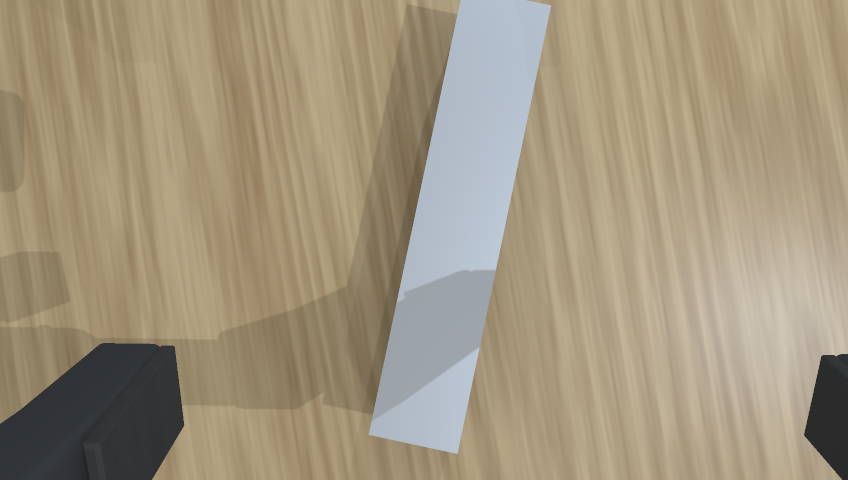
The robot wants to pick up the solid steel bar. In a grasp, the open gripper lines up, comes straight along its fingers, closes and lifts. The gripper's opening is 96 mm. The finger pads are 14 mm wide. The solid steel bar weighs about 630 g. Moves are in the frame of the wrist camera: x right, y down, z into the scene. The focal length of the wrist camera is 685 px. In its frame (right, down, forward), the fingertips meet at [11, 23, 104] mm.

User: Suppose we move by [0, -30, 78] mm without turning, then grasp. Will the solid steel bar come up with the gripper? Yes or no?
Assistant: No

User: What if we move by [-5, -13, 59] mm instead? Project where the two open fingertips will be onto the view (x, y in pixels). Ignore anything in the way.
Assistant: [248, 280] and [649, 285]
